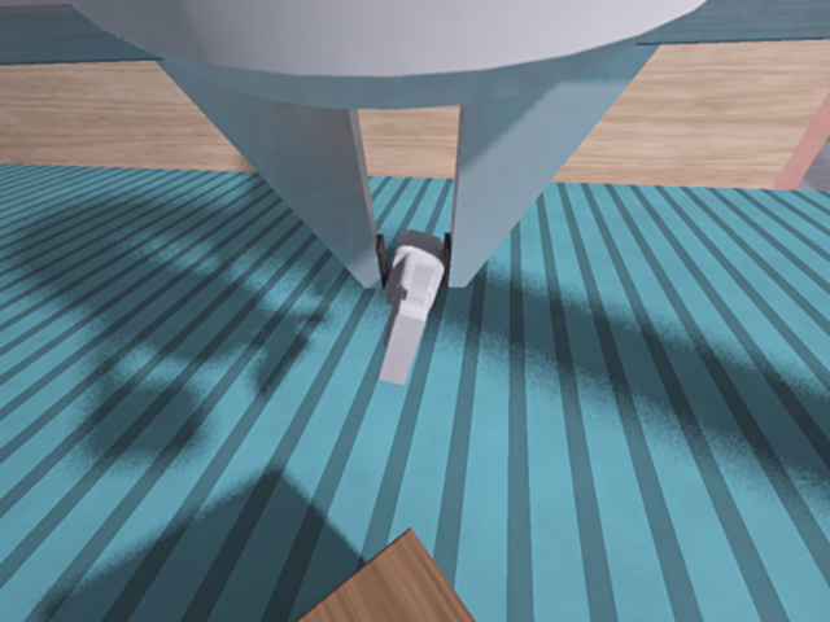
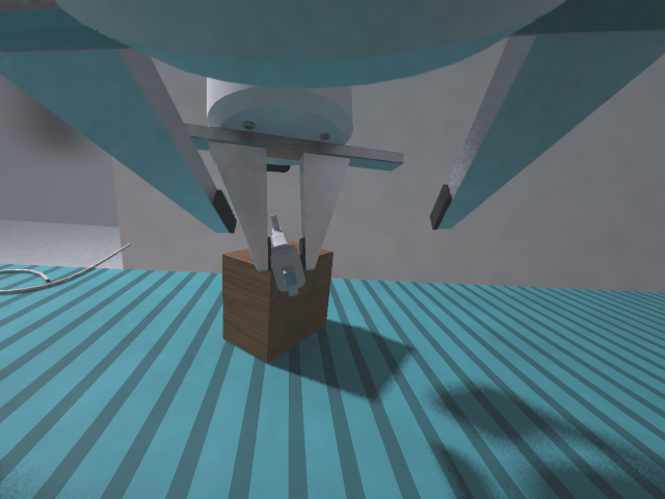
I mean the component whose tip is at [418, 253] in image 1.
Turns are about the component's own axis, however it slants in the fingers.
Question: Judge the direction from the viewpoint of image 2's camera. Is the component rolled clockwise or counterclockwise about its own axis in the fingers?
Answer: counterclockwise
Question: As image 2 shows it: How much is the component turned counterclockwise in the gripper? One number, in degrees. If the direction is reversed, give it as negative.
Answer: 17
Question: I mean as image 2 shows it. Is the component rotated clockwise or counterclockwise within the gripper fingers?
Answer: counterclockwise
